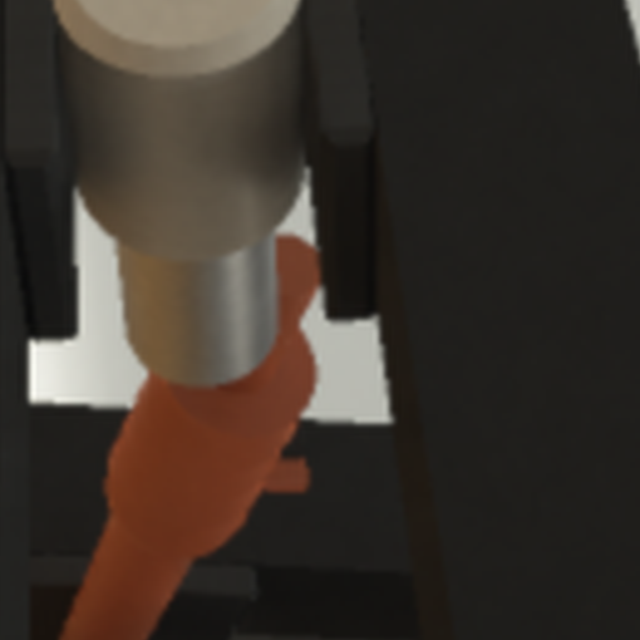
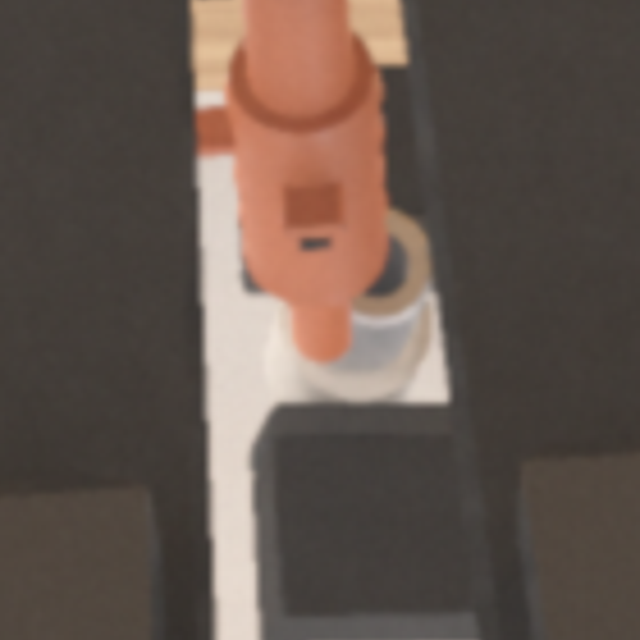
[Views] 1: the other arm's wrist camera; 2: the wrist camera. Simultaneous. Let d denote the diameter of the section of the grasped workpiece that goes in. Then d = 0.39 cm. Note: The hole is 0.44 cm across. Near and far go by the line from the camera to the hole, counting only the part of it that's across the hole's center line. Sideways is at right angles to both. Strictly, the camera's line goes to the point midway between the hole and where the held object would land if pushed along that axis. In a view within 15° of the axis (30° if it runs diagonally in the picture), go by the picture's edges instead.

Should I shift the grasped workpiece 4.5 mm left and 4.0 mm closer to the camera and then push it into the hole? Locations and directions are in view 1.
No. Tilt the grasped workpiece's back end 15° right and 6° closer to the camera, pivoting on its tip. Then make that move, and guide it straight in.
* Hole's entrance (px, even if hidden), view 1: (201,325)
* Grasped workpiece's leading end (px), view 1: (287,264)
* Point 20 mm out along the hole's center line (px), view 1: (217,533)
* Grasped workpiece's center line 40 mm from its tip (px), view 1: (132,575)
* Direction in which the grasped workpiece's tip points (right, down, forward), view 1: [0.19, -0.62, -0.76]
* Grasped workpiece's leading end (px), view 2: (322,335)
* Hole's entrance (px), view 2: (376,263)
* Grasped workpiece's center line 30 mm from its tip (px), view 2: (299,48)
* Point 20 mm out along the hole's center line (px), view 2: (414,158)
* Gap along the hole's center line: 0.7 mm
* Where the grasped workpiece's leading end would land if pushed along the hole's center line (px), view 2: (321,338)
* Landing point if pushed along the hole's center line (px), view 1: (287,256)
